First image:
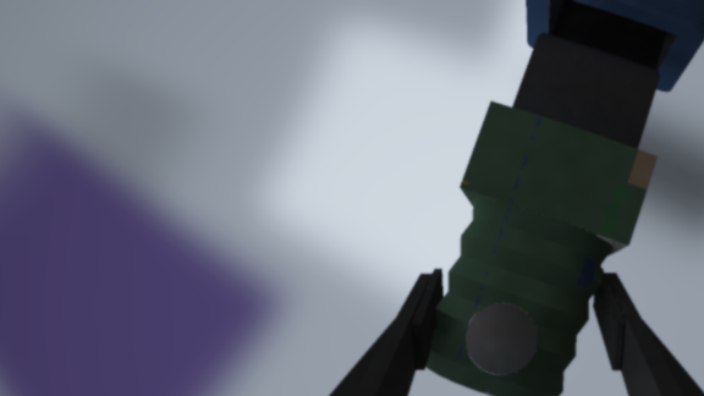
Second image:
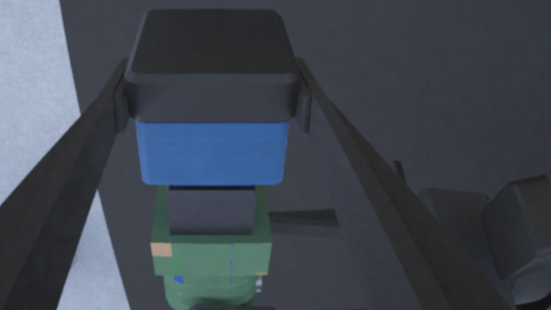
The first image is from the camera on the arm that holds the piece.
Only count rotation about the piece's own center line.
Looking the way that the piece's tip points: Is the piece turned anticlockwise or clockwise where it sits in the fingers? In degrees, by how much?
1° anticlockwise

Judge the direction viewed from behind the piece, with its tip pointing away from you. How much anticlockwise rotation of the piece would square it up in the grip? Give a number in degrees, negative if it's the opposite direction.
-1
